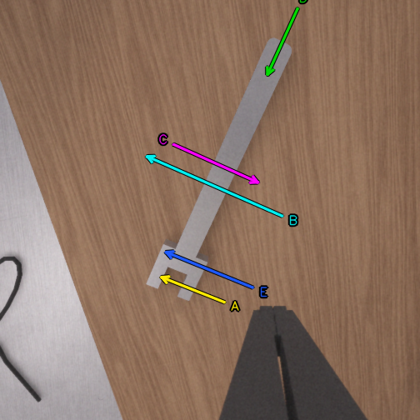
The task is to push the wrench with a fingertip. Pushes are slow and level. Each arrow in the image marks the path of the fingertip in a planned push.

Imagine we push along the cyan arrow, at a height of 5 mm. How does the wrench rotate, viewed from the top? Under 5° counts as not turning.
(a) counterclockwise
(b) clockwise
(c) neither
a
